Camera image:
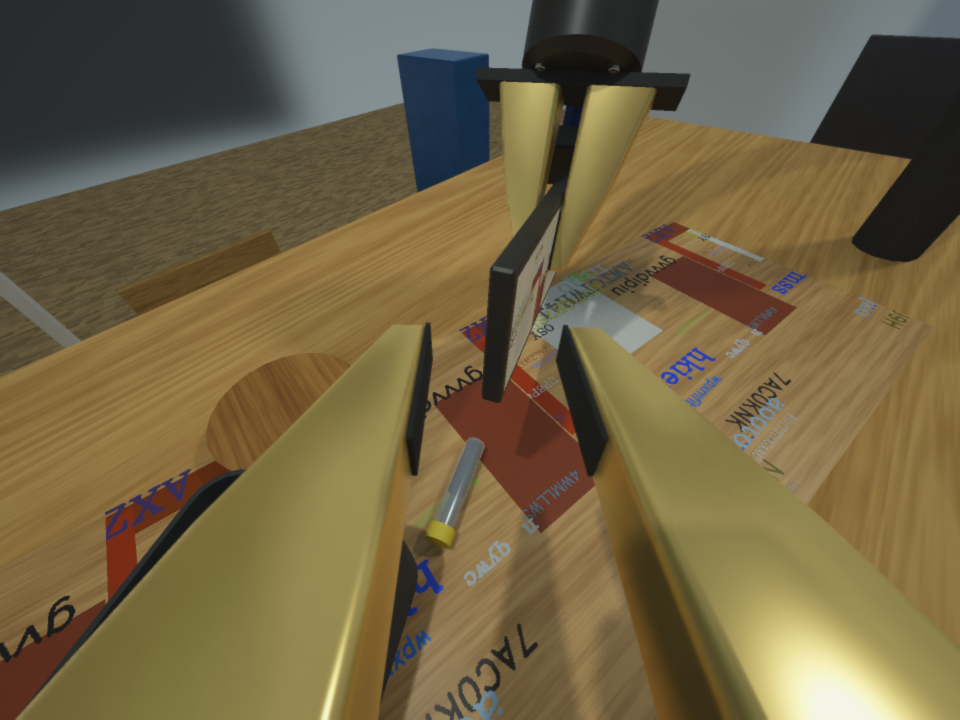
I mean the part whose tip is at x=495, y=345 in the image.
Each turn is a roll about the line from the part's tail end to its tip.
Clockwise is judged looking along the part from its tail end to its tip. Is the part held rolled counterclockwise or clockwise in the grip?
Counterclockwise
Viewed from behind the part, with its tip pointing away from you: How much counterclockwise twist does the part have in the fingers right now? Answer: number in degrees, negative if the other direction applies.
2
